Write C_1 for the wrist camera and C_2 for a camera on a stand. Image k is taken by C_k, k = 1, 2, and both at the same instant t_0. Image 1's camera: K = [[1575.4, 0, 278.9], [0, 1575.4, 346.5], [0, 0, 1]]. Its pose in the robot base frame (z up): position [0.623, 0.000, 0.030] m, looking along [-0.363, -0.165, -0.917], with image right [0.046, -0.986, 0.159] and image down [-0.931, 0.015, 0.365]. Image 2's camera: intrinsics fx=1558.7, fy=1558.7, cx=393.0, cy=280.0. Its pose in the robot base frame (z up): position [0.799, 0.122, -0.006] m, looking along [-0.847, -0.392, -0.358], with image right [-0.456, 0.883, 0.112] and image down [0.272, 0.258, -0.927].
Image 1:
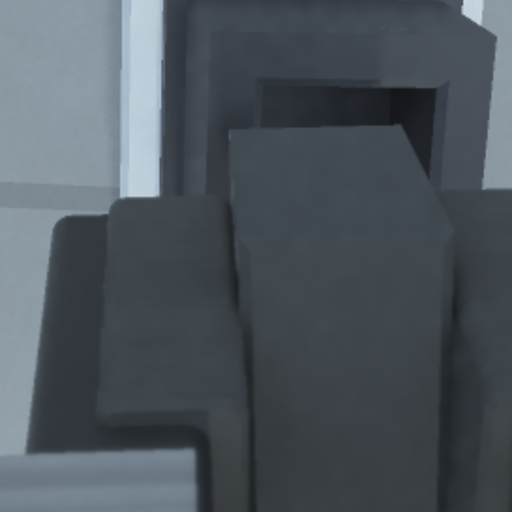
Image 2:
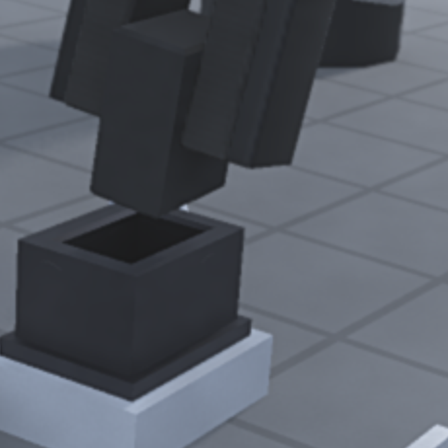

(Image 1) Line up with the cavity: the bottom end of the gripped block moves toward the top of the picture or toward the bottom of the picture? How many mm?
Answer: 0 mm

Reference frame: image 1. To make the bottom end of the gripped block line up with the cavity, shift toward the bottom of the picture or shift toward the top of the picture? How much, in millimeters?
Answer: 0 mm
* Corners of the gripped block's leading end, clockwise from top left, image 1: [239, 136], [389, 132], [386, 368], [244, 372]
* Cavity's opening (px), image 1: [343, 221]
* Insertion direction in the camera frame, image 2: [-0.11, 0.93, 0.36]
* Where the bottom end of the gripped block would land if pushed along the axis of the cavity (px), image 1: [297, 225]
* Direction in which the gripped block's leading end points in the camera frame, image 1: [-0.05, -0.37, 0.93]
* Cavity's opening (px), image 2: [135, 233]
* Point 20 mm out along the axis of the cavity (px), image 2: [141, 125]
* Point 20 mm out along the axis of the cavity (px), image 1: [394, 297]
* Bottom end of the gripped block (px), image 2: [158, 192]

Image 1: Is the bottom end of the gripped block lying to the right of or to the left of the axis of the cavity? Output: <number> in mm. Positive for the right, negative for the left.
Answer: -4
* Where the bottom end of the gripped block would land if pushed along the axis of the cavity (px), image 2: [155, 238]

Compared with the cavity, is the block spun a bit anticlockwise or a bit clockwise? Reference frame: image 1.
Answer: anticlockwise

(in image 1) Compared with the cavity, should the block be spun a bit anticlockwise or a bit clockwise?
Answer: clockwise
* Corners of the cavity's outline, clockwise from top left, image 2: [57, 239], [139, 207], [208, 227], [130, 261]
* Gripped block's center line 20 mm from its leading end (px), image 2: [175, 85]
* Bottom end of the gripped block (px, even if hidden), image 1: [315, 255]
